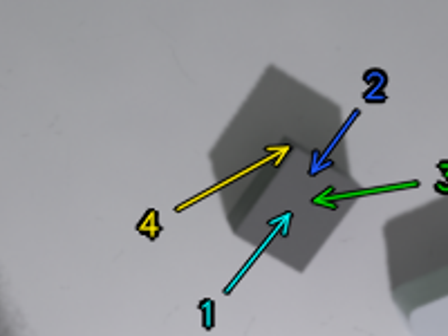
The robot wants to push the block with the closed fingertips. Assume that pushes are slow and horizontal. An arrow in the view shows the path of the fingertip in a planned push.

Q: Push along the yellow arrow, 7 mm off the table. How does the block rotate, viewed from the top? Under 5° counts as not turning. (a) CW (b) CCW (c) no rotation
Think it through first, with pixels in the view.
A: The push goes from (177, 209) to (287, 148).
In the view, it goes mostly right.
The center of mass is at (293, 204).
The push's line passes above the center of mass.
Pushing right, above the center of mass, turns it clockwise.
Answer: a
